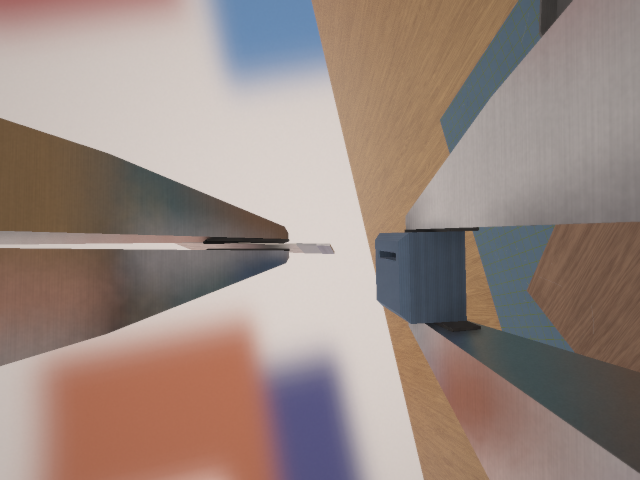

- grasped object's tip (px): [332, 249]
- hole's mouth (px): [386, 255]
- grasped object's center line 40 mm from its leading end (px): [210, 246]
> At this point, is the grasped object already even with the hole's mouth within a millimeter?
no
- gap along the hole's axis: 11.7 mm
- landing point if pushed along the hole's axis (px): [369, 247]
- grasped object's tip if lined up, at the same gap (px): [343, 257]
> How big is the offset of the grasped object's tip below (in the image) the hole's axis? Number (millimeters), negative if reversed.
-2.4
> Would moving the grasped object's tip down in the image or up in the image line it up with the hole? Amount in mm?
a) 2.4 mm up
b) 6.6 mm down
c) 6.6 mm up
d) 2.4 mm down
d
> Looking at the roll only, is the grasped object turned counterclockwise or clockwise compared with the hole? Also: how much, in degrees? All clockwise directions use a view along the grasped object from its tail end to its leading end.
counterclockwise, 13 degrees
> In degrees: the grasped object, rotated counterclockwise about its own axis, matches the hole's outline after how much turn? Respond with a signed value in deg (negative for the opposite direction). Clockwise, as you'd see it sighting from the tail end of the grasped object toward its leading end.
-13
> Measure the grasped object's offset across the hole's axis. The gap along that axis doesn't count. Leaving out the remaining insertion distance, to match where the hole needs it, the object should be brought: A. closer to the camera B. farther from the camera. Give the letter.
A
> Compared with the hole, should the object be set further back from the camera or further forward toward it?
Further forward
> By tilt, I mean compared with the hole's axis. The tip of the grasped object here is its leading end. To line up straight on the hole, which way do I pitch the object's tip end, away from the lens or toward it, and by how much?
Away from the lens, 15°
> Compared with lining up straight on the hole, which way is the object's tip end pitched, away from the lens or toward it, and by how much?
Toward the lens, 15°
